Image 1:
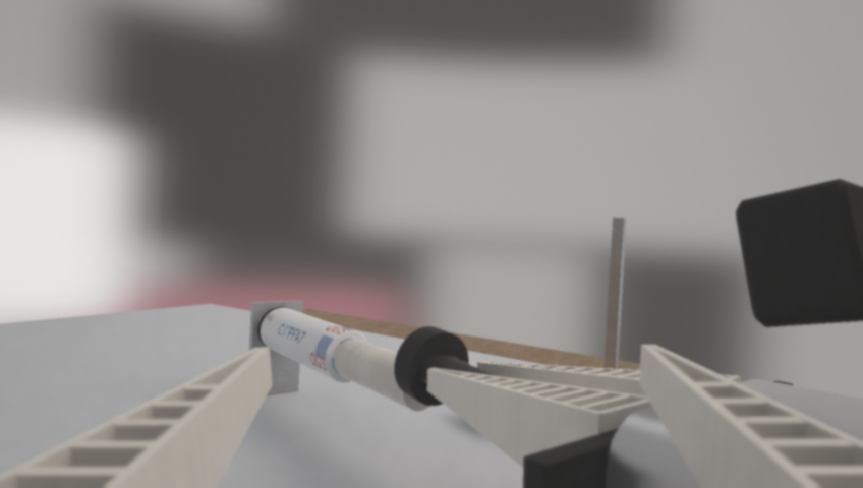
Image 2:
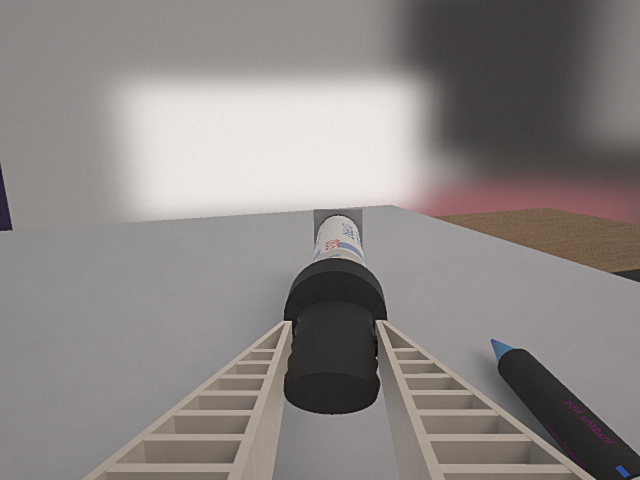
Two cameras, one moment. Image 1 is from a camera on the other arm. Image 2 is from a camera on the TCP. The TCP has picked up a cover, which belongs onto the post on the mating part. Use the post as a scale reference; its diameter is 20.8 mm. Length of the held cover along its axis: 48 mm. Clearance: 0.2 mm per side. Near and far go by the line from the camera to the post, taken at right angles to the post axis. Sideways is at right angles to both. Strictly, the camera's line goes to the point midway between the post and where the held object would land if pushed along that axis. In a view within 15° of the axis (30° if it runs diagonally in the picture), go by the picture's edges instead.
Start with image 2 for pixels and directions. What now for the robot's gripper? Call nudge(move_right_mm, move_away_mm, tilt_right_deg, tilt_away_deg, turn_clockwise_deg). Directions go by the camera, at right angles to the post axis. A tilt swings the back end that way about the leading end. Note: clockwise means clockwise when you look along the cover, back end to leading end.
nudge(0.9, 11.8, 1, -4, 0)

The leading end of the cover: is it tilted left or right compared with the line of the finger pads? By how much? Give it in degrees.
2° right
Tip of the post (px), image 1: [422, 387]
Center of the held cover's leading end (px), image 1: [423, 361]
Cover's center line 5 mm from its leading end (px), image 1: [430, 364]
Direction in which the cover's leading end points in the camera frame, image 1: [-0.59, -0.11, 0.80]
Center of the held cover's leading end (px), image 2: [336, 302]
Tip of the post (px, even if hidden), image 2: [338, 333]
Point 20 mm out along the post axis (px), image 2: [339, 363]
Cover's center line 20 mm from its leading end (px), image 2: [334, 332]
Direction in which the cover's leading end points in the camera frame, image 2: [0.06, -0.30, 0.95]
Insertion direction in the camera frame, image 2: [0.04, -0.23, 0.97]
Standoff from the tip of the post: 1 mm
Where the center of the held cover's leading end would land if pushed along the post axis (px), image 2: [336, 301]
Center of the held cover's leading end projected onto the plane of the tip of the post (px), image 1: [422, 360]
